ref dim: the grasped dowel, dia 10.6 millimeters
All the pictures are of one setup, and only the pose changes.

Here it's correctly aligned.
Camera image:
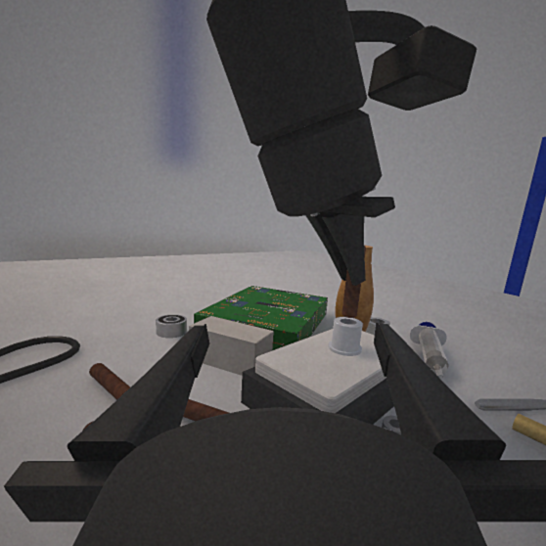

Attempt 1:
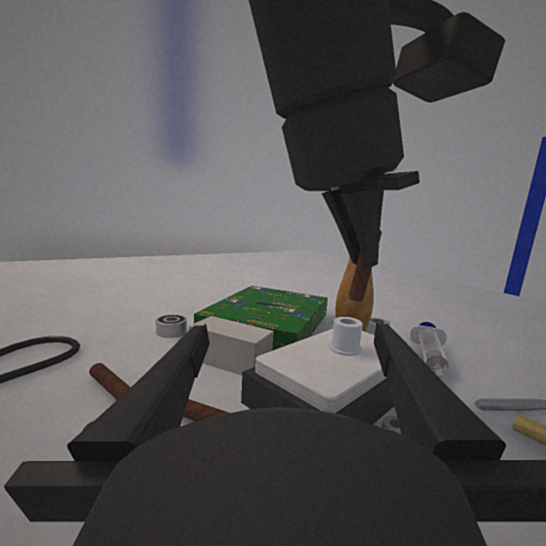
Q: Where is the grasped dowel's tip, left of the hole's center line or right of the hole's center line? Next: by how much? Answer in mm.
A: 2.7 mm right
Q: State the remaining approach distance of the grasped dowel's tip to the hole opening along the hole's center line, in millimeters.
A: 15.8 mm

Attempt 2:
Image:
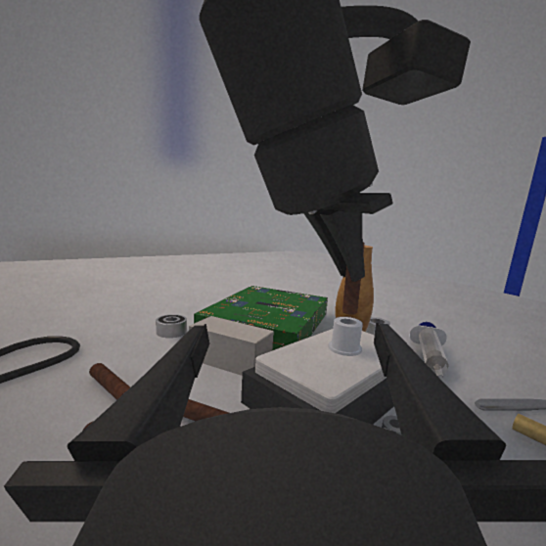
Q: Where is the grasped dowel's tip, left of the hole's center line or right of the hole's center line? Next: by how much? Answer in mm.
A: 0.1 mm right
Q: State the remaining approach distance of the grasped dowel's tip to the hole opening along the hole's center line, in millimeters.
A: 6.5 mm

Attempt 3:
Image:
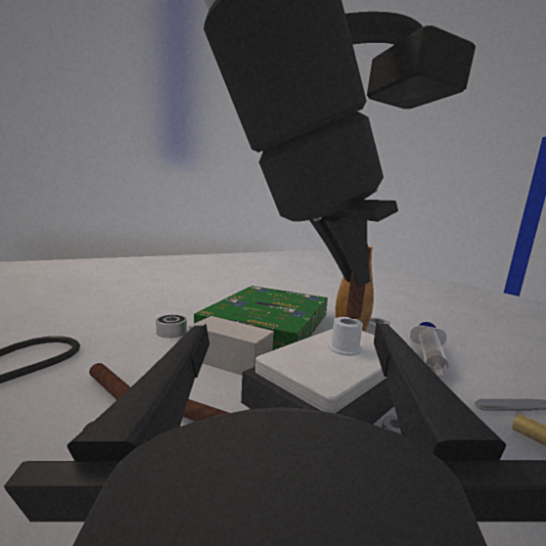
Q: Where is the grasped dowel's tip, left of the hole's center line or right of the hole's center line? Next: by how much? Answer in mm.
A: 2.8 mm right
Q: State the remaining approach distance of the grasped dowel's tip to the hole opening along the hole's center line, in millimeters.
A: 3.3 mm

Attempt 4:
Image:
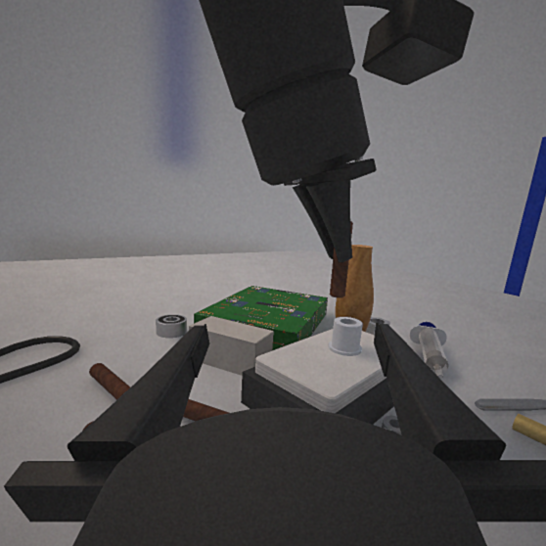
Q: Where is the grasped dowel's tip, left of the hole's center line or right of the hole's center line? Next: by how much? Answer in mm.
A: 9.7 mm left
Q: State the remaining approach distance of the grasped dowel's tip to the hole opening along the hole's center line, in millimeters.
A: 19.3 mm

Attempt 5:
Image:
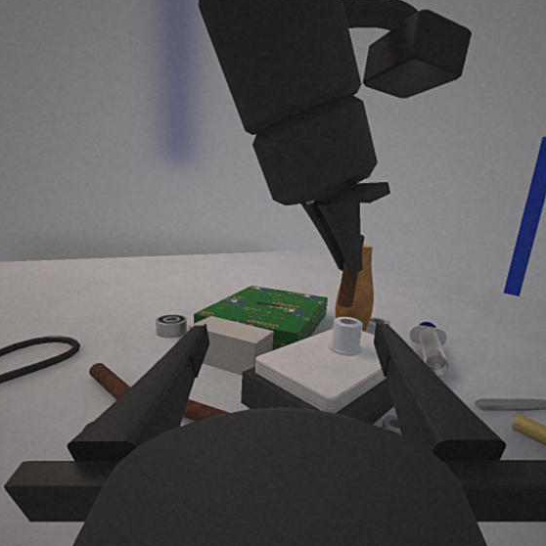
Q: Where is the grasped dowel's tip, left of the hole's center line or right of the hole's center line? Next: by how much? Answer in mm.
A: 4.0 mm left
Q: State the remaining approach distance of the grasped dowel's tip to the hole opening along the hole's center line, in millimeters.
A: 11.0 mm

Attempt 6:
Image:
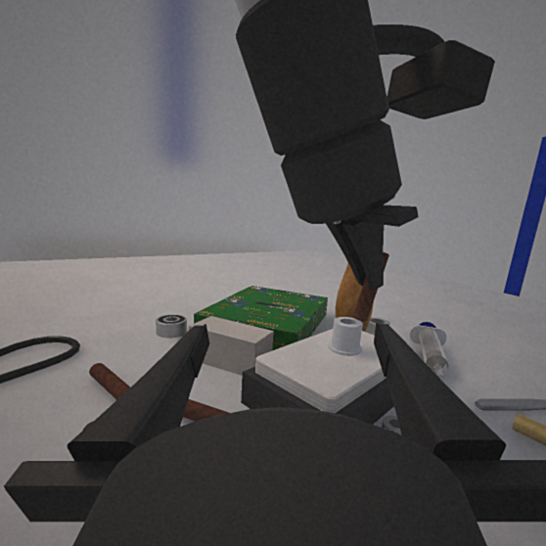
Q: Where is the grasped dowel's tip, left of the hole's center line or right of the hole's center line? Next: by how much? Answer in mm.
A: 7.6 mm right
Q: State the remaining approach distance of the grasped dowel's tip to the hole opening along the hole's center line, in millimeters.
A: 1.2 mm

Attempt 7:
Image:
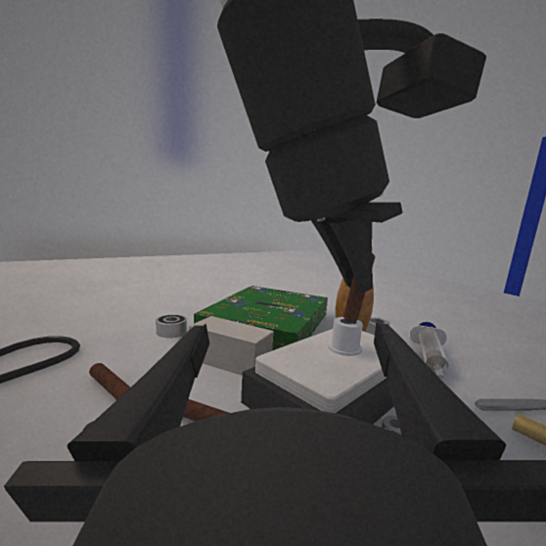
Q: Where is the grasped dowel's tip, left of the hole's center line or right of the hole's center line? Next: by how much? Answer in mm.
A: 1.0 mm right
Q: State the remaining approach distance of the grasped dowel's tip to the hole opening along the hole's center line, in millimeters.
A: 1.1 mm
